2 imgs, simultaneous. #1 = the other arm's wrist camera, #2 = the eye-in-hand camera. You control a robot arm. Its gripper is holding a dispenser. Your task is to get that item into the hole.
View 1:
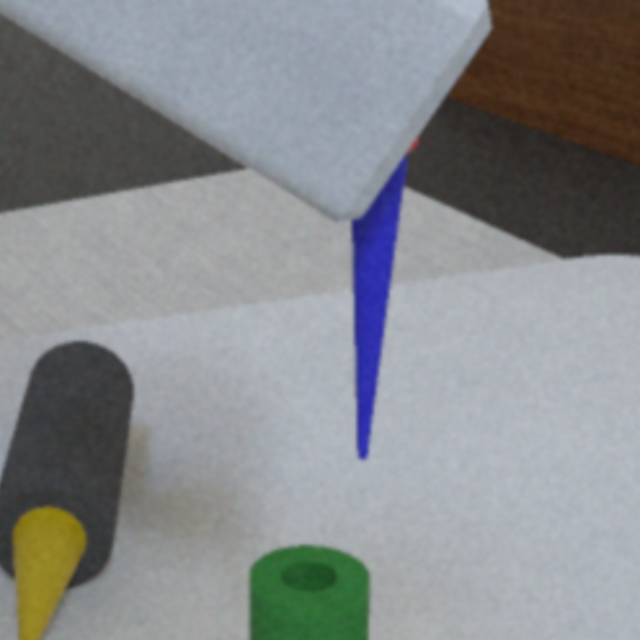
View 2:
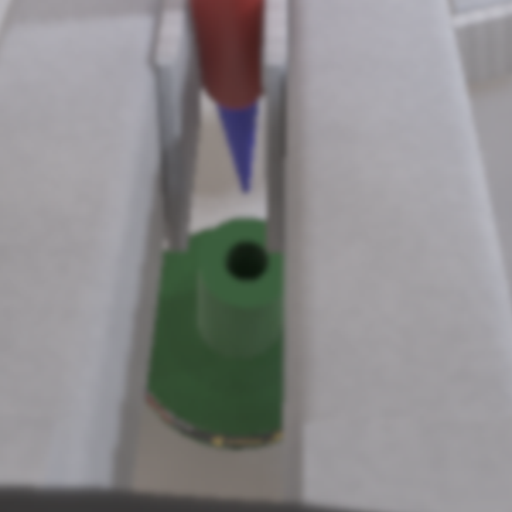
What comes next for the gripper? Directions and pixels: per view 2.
Swing the dispenser's rear end 4° to the right, pivoting on its tip. Move the dispenser 0.10 cm to the right and 0.48 cm toward the viewer. Then push it straight in.
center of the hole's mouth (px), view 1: x=309, y=576
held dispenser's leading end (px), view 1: x=362, y=457
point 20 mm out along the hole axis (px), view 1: x=311, y=394
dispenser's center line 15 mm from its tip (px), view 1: x=370, y=308
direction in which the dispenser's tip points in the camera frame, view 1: [0.01, 0.92, 0.38]
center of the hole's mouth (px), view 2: x=246, y=261
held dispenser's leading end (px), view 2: x=245, y=190
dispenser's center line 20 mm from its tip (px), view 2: x=239, y=121
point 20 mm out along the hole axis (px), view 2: x=252, y=210
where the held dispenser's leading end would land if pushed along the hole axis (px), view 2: x=242, y=224
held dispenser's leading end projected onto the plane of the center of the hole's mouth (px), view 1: x=358, y=575
